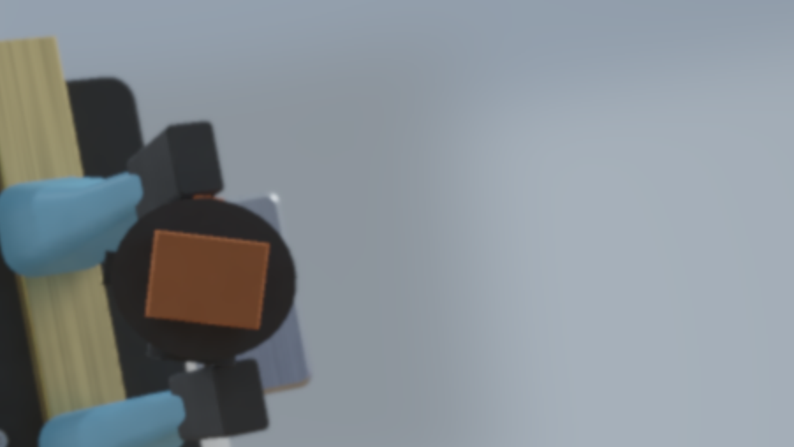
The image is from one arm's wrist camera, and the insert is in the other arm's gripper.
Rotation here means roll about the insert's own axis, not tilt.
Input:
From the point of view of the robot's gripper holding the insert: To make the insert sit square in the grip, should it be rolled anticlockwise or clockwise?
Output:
clockwise
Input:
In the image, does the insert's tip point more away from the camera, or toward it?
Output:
toward
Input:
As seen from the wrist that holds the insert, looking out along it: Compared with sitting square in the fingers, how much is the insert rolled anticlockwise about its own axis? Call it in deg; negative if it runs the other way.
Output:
17
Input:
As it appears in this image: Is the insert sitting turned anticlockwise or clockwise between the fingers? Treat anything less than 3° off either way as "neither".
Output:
clockwise
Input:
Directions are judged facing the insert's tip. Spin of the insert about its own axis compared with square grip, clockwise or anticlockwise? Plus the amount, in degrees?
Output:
17° clockwise
